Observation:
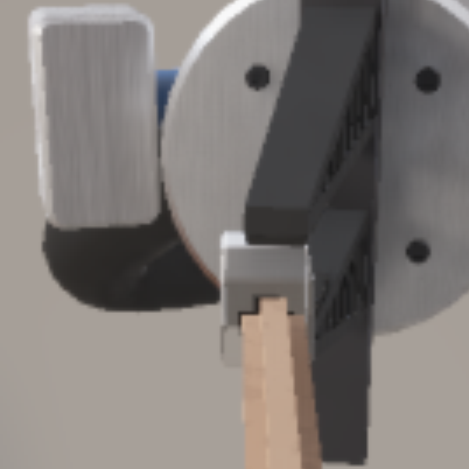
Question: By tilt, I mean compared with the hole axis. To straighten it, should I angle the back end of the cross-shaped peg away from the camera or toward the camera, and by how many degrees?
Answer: Toward the camera, 7 degrees
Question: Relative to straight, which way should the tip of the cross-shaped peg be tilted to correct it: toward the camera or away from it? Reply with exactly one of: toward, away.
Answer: away
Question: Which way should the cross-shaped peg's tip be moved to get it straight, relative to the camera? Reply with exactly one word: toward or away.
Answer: away
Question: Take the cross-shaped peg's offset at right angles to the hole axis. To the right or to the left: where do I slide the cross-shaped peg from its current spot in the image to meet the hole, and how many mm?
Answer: To the left, 0.8 mm
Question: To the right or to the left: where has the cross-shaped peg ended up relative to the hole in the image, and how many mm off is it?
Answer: To the right, 0.8 mm
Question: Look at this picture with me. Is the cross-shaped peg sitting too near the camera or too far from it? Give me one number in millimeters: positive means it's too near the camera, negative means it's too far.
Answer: +4.2 mm
